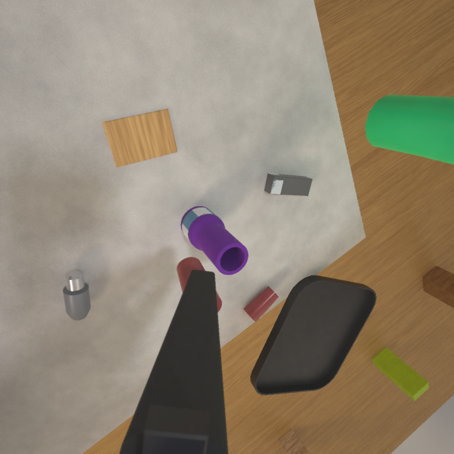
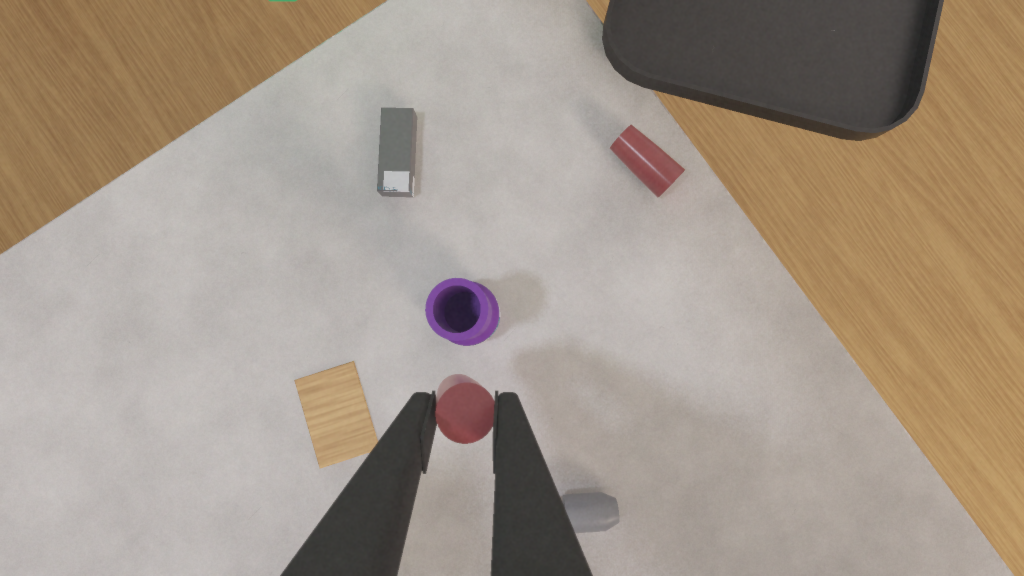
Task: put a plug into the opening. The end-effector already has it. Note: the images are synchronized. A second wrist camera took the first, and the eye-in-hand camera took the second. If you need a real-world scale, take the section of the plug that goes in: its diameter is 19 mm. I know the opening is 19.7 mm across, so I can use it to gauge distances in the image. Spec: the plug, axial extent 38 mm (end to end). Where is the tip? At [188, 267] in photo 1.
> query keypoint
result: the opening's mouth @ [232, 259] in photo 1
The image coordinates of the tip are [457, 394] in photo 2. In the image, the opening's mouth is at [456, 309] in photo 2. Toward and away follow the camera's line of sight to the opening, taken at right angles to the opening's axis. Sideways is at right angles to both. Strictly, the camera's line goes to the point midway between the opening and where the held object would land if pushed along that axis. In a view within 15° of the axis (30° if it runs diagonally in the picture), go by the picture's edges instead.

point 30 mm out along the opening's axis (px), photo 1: [253, 280]
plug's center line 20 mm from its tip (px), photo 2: [461, 403]
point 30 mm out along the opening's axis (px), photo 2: [448, 305]
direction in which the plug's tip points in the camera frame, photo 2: [-0.17, 0.04, 0.98]
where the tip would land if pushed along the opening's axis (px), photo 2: [458, 393]
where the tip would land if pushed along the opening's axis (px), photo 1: [187, 264]

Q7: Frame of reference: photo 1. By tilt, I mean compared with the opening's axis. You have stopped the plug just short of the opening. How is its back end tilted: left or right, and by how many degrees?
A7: Left, 8°

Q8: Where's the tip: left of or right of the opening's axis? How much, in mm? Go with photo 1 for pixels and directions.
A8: 26.8 mm left

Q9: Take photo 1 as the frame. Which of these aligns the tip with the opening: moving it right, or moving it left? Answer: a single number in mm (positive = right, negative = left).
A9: 26.8

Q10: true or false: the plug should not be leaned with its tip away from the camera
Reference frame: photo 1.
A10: false

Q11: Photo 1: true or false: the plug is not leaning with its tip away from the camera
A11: true

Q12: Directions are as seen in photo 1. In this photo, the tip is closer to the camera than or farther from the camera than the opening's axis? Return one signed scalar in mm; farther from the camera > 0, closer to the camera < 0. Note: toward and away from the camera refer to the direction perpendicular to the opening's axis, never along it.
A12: -21.5

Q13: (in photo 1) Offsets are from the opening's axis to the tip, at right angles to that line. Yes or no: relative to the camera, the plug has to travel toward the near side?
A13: No

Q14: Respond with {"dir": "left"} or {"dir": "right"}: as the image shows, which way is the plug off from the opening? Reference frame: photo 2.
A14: {"dir": "right"}
